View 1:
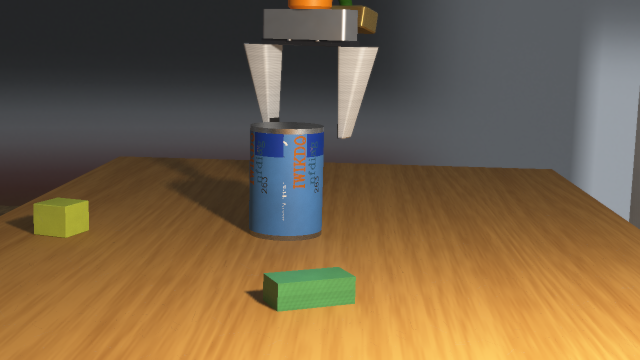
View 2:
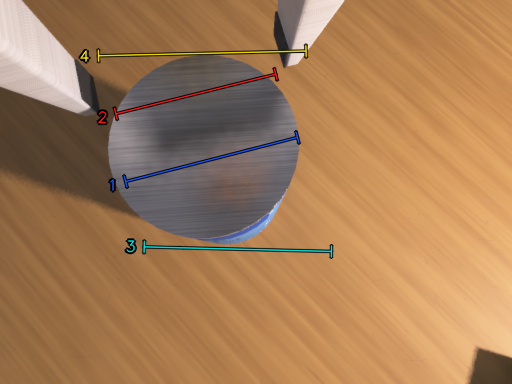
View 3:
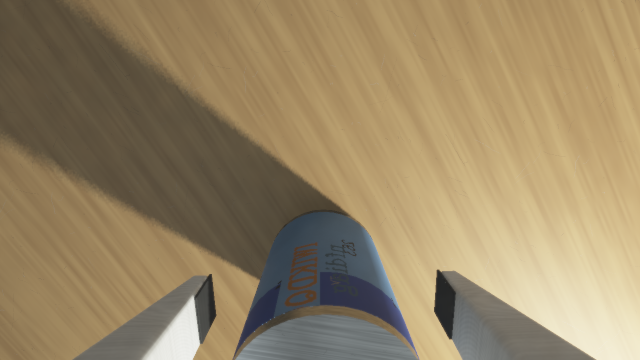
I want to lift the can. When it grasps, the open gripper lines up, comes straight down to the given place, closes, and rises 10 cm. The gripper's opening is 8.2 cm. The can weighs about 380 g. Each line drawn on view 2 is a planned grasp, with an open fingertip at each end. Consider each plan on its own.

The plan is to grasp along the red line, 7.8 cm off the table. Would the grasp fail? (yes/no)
yes

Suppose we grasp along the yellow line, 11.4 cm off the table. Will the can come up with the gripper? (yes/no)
no

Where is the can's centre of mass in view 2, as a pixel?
[218, 174]
